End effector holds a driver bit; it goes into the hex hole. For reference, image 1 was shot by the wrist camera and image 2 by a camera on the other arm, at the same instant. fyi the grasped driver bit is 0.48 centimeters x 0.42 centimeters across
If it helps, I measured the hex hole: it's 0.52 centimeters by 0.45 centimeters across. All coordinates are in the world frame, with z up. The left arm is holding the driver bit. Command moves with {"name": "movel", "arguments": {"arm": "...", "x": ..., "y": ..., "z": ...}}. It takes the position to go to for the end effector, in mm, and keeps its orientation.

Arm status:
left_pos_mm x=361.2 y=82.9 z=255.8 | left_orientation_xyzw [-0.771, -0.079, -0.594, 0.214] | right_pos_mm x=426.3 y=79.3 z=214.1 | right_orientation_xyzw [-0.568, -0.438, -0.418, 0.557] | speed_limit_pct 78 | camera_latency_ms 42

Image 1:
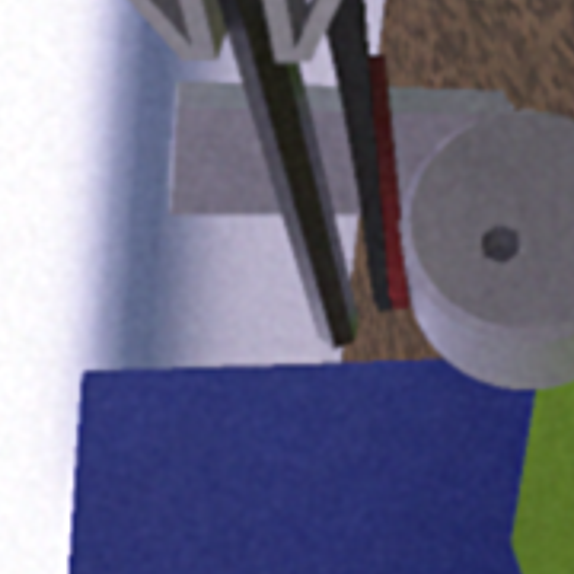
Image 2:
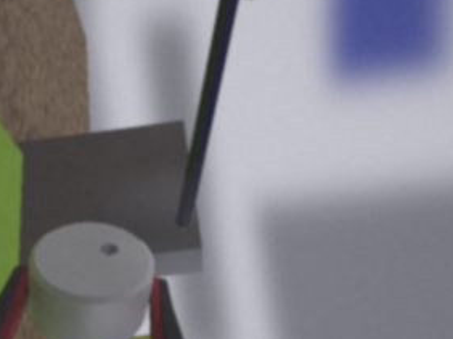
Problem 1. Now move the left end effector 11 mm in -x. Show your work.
Now at x=361.2 y=82.9 z=255.8
Move by x=-11.0 y=0.0 z=0.0
x: 361.2 - 11.0 = 350.2
y: 82.9 + 0.0 = 82.9
z: 255.8 + 0.0 = 255.8
So: {"name": "movel", "arguments": {"arm": "left", "x": 350.2, "y": 82.9, "z": 255.8}}
